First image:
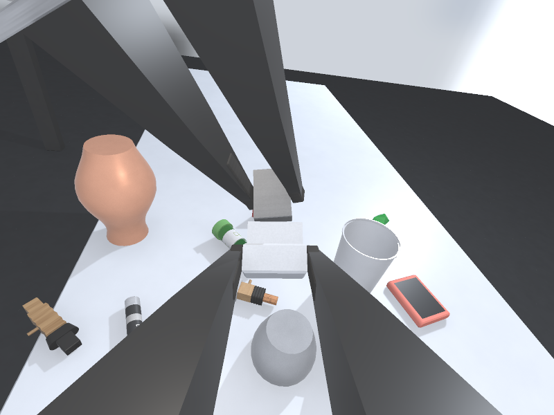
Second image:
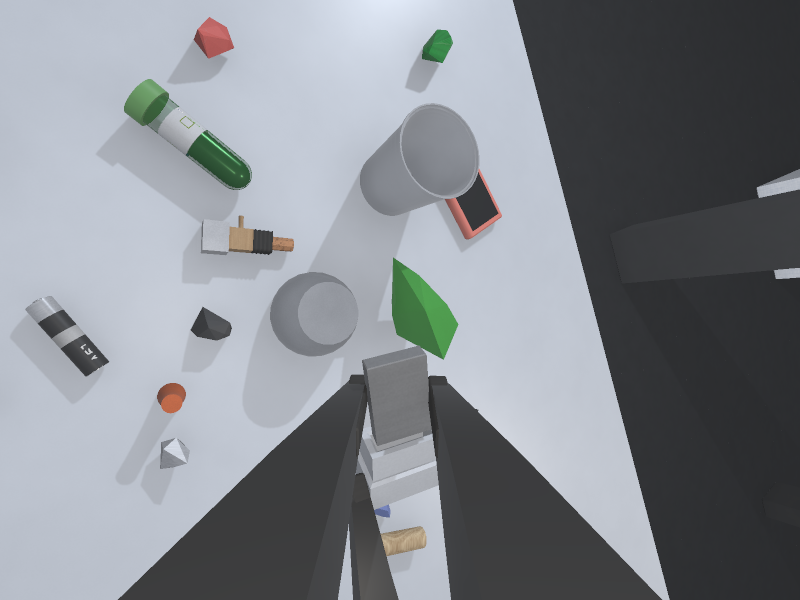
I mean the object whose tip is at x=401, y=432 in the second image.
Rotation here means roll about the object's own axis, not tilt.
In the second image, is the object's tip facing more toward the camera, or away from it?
Away
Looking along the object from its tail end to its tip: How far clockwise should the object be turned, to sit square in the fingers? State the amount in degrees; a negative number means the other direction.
20
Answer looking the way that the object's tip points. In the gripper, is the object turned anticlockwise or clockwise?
Anticlockwise
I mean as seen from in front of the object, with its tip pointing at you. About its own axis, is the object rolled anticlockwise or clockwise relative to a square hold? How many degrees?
Clockwise, 20°
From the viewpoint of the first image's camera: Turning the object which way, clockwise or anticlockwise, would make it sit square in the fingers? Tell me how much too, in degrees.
Anticlockwise, 20°
